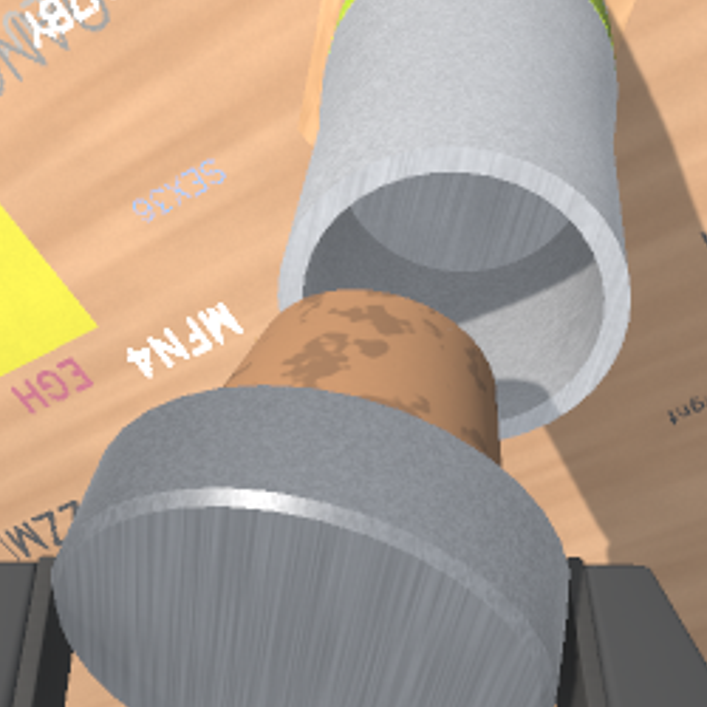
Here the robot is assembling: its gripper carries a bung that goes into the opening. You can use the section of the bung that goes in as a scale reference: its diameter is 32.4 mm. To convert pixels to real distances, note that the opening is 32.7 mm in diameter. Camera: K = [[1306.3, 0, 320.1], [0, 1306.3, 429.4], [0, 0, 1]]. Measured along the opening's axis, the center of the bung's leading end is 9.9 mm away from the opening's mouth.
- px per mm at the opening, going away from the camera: 7.8
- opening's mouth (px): (451, 308)
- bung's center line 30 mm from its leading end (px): (308, 614)
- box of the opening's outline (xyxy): [302, 173, 603, 425]
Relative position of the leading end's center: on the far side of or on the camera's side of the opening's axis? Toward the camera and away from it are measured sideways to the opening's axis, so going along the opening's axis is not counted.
far side
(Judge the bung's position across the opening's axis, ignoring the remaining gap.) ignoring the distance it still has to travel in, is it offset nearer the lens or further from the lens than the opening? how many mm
further from the lens, 3.8 mm
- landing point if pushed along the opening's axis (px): (383, 329)
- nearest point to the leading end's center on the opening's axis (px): (447, 360)
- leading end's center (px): (375, 381)
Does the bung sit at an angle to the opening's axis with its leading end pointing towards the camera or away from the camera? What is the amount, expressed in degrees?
towards, 10°
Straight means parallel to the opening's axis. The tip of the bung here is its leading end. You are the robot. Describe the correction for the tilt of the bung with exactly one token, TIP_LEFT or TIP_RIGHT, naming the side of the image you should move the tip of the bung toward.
TIP_LEFT
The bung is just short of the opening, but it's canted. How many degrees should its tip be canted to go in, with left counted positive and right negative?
+6°
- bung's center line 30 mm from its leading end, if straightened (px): (344, 583)
